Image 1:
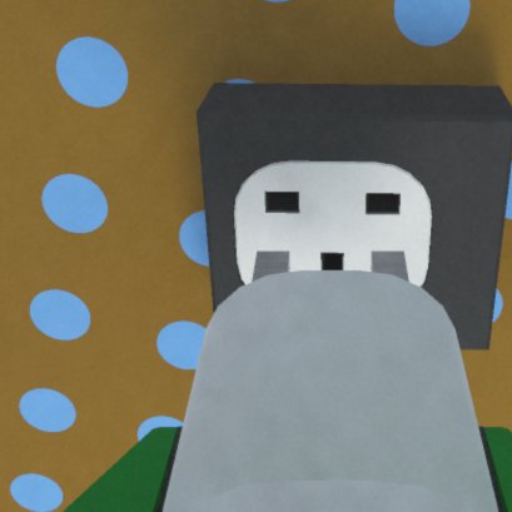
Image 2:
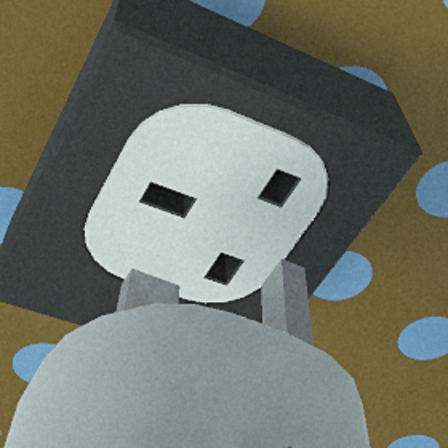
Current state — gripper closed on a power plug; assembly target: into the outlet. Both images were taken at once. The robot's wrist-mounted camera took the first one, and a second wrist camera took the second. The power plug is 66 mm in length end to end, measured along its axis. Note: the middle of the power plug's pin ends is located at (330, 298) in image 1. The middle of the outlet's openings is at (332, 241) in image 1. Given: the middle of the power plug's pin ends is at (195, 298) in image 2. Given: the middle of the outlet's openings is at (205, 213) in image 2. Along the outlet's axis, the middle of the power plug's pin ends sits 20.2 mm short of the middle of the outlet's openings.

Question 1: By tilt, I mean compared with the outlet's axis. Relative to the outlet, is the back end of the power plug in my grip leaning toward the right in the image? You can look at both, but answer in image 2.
No

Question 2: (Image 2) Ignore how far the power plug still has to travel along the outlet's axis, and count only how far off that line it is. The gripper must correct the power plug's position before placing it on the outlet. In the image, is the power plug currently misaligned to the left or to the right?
To the left

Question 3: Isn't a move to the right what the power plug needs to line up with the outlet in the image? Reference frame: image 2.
Yes

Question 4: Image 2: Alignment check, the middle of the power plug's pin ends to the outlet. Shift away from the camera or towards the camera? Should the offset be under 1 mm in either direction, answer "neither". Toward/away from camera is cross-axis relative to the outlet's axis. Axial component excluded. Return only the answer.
neither

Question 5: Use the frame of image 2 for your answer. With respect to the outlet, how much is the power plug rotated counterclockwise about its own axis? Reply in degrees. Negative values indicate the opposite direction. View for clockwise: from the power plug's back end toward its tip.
0.0

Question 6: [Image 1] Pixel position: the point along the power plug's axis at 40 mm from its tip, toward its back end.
(330, 452)

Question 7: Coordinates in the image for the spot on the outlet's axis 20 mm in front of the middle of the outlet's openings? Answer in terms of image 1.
(329, 289)

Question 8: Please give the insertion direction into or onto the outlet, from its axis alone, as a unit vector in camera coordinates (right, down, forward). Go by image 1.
[0.03, -0.45, 0.89]

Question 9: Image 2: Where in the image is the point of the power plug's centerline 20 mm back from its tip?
(185, 421)

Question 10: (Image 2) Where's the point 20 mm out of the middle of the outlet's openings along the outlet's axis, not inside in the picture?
(206, 299)

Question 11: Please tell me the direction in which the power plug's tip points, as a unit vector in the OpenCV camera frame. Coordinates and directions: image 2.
[0.00, -0.49, 0.87]

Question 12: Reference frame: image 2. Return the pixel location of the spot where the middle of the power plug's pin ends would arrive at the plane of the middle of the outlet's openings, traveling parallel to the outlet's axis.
(195, 211)

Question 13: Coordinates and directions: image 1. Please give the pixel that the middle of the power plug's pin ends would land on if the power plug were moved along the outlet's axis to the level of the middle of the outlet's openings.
(333, 248)

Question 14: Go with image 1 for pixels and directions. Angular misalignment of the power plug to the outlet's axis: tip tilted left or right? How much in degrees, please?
Left, 2.0°

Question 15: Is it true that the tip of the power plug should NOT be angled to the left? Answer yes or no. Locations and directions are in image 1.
yes

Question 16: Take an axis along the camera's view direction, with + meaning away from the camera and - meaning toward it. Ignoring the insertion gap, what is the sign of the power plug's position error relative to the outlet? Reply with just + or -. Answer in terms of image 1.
+
